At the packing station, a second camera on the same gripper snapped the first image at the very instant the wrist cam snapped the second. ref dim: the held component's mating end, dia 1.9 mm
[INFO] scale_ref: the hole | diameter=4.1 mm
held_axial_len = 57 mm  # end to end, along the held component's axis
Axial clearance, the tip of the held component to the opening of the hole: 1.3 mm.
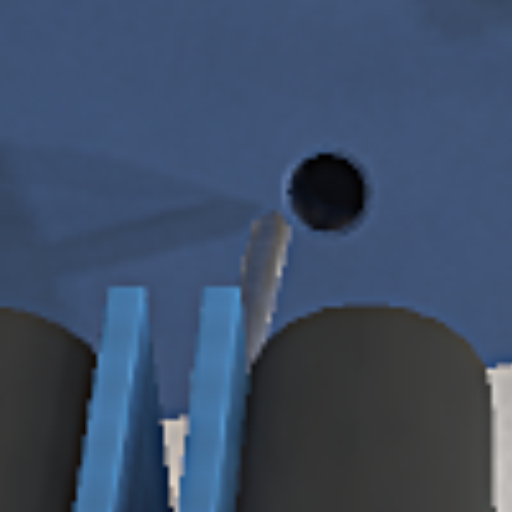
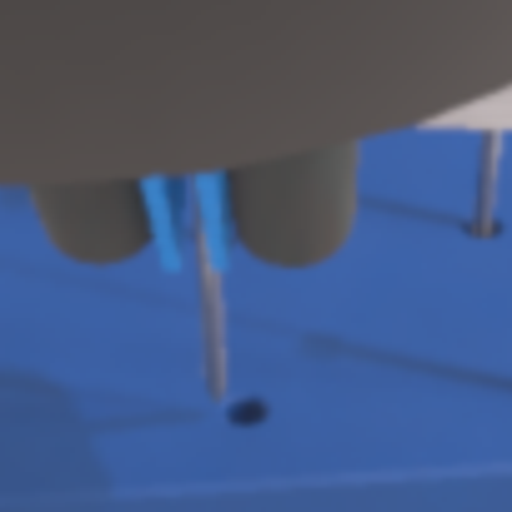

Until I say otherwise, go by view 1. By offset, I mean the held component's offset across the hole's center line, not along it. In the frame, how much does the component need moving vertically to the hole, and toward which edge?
0.9 mm, toward the top edge
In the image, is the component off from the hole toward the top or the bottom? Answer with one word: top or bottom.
bottom
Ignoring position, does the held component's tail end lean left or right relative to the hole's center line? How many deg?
1.3° left
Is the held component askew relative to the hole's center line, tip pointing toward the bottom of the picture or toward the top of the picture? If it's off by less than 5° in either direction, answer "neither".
Up
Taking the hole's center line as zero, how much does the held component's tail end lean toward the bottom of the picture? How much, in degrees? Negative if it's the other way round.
16.8
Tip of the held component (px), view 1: (275,212)
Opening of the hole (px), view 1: (326,193)
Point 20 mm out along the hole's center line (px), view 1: (304,218)
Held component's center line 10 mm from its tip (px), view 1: (258,284)
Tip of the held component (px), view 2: (216,403)
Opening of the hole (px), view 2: (245,409)
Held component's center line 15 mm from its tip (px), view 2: (211,306)
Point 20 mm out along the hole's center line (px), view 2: (248,232)
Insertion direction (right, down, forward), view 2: [-0.04, 0.83, 0.55]
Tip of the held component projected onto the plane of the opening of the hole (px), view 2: (216,415)
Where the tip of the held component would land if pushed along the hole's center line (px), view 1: (276,210)
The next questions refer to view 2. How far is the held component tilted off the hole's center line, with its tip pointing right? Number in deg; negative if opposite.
2.1
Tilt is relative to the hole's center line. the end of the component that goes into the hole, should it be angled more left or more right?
left
